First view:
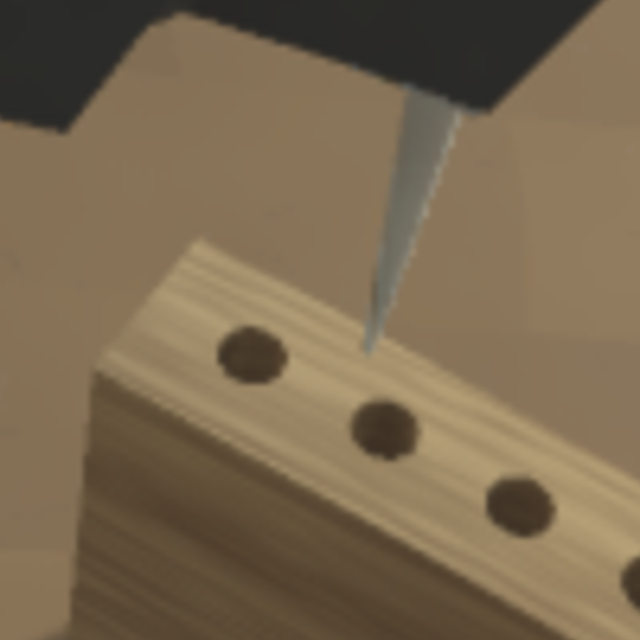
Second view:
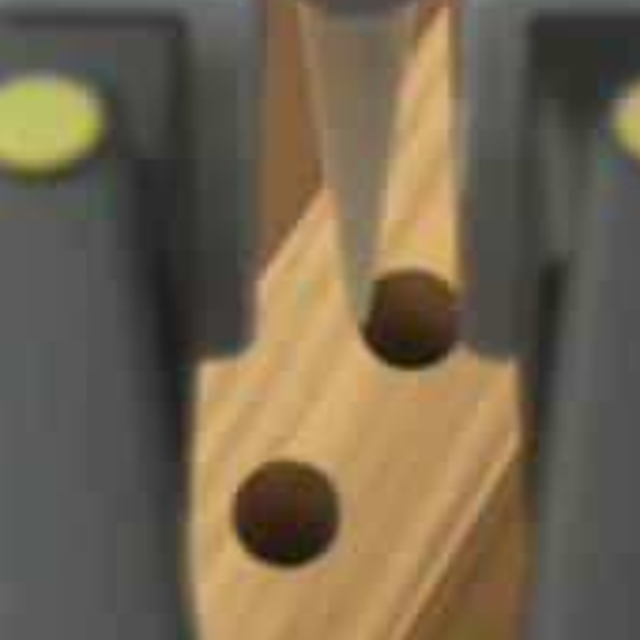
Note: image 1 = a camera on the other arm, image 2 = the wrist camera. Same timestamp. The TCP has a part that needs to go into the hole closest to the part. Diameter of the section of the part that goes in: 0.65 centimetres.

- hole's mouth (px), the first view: [385, 429]
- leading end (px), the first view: [368, 348]
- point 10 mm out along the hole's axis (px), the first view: [403, 369]
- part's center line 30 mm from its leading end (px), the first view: [424, 136]
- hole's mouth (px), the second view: [410, 319]
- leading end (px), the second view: [357, 315]
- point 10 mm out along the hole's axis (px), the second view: [415, 261]
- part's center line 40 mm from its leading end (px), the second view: [357, 34]
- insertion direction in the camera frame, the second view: [-0.01, 0.52, 0.85]
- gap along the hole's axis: 8.1 mm
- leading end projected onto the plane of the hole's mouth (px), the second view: [355, 360]
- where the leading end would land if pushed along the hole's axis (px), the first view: [355, 397]
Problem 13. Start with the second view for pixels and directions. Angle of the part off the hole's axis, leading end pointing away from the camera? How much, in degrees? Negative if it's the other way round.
0
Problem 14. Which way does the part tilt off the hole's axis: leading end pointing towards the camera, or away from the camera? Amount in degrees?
0°
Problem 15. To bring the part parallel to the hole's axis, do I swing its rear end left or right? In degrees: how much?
right, 1°
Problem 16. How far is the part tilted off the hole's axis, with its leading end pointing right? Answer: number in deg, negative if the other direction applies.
1
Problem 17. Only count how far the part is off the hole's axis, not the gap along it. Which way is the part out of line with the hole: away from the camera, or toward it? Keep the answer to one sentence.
It is out of line toward the camera.
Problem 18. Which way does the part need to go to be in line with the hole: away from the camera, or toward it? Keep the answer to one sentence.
It needs to go away from the camera.
